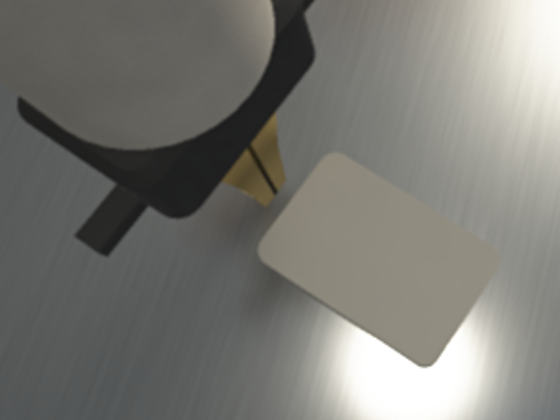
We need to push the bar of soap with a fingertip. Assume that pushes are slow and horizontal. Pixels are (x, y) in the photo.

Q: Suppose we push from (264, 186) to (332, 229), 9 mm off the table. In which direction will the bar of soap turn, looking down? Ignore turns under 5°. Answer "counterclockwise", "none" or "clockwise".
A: none

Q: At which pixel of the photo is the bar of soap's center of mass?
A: (380, 261)

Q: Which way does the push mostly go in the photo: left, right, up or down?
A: right
